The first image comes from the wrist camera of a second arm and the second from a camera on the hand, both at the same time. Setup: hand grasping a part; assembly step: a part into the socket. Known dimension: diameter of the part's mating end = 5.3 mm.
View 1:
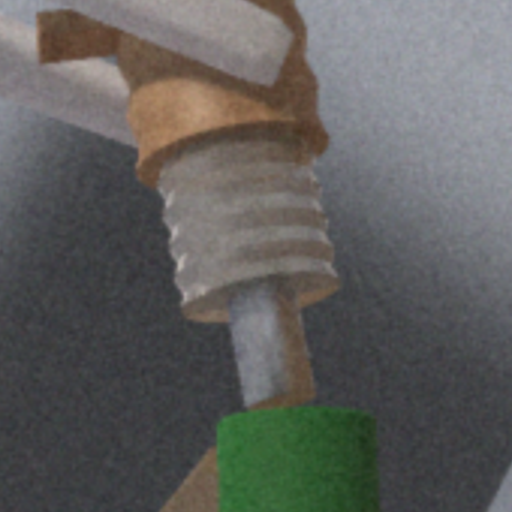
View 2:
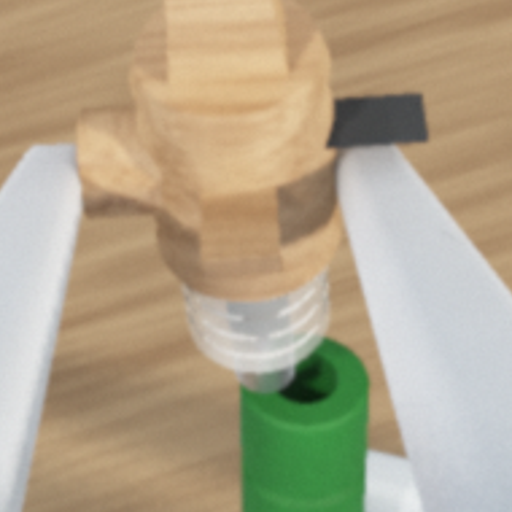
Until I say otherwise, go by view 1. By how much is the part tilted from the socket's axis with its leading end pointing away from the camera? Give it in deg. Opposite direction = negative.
-3
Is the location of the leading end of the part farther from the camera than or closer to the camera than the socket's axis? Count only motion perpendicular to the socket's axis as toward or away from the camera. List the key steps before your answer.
View 1: leading end at (281, 402), socket at (296, 418)
View 2: leading end at (265, 368), socket at (304, 377)
Let g be the gap along the axis, d the offset away from view 1's camera, and s the offset to the right in view 1
s ≈ -1.0 mm
In view 1 it looks 1.2 mm out along the axis: 0.99 g - 0.14 d = 1.2
In view 2 it looks -3.4 mm across the axis (right is positive): -1.0 d + 0.09 s = -3.4
Solving: g = 1.7 mm, d = 3.3 mm
=> Farther
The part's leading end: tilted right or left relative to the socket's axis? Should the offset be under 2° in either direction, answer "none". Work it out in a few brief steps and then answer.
Leading end at (281, 402)
20 mm back along its center line: (232, 149)
If it were straight, that would be at (271, 141)
The difference has a component of 39.9 px left
At about 13.18 px/mm, that's 39.9 / 13.18 = 3.0 mm
Its back end leans asin(3.0 / 20) = 9° that way, so its leading end points right
=> Right
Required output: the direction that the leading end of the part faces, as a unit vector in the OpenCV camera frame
[0.19, 0.96, -0.20]
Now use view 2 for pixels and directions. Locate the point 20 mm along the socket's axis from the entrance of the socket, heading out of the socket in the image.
(305, 206)
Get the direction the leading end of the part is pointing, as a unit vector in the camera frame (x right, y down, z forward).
[0.12, 0.76, 0.63]
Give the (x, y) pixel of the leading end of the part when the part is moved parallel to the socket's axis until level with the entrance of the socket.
(265, 382)
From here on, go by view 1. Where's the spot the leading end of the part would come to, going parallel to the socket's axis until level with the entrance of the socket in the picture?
(282, 425)
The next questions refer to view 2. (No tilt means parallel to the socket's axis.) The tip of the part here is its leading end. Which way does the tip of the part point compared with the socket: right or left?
Right
